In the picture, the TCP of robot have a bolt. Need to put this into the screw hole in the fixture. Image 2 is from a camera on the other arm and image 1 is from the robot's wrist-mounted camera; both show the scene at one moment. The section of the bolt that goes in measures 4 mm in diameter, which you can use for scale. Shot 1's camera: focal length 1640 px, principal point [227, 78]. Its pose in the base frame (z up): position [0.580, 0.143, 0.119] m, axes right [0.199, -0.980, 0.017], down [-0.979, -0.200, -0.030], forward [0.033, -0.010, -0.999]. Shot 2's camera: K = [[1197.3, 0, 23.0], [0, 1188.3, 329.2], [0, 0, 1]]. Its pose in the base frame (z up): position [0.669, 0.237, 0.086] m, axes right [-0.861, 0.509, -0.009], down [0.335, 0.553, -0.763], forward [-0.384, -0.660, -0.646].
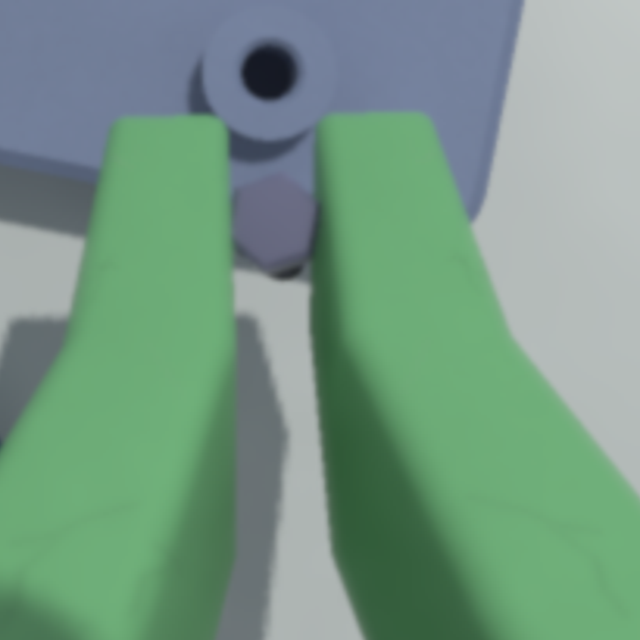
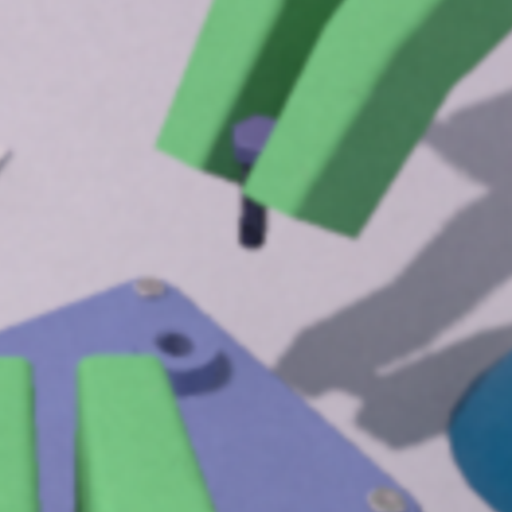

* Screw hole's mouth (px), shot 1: [269, 72]
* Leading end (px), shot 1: [282, 258]
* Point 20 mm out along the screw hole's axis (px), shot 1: [280, 63]
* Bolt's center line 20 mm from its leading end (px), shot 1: [273, 222]
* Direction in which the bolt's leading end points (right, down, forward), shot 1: [0.06, 0.23, 0.97]
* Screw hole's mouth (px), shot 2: [176, 341]
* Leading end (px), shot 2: [251, 241]
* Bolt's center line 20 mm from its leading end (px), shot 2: [258, 137]
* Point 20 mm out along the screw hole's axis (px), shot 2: [188, 226]
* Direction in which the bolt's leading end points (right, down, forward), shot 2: [0.10, 0.62, 0.78]
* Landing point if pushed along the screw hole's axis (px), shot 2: [244, 293]
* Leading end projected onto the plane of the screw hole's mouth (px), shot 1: [277, 249]

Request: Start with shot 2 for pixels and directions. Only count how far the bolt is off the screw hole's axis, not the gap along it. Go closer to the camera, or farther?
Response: Closer.

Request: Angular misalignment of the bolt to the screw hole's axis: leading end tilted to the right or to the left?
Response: Right

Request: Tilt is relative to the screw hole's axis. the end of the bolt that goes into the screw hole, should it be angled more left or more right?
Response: left

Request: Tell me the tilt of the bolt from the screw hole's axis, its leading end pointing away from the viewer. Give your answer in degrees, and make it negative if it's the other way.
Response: 12

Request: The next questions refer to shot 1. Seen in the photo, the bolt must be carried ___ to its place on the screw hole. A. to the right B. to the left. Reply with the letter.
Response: B

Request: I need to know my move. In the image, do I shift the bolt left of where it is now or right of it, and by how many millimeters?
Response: Left of it, 0.7 mm
